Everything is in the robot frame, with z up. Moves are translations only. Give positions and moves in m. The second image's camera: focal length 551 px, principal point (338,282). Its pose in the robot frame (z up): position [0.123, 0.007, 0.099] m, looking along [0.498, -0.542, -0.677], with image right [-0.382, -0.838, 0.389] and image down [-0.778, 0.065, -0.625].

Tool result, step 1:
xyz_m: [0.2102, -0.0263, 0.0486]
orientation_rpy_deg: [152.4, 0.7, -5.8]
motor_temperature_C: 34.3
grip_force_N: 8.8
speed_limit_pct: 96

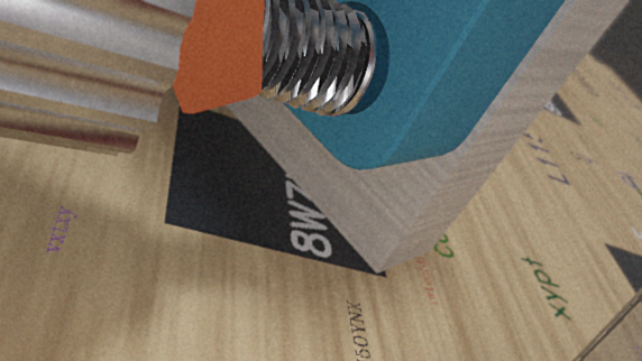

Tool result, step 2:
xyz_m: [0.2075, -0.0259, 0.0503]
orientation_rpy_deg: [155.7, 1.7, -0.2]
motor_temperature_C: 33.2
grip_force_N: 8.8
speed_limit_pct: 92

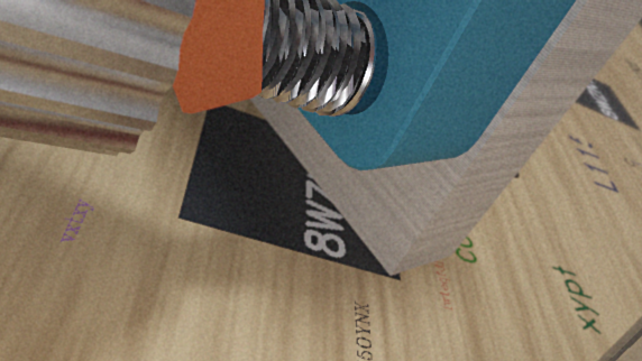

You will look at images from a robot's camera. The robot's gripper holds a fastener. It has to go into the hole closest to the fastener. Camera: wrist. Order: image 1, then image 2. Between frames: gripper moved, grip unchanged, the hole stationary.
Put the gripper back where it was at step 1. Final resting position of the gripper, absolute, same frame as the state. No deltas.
[0.2102, -0.0263, 0.0486]

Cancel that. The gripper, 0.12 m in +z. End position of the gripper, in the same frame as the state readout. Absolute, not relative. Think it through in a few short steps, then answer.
Now at [0.2075, -0.0259, 0.0503]
Move by [0.0000, 0.0000, 0.1200]
x: 0.2075 + 0.0000 = 0.2075
y: -0.0259 + 0.0000 = -0.0259
z: 0.0503 + 0.1200 = 0.1703
Answer: [0.2075, -0.0259, 0.1703]

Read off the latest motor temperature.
33.2 C
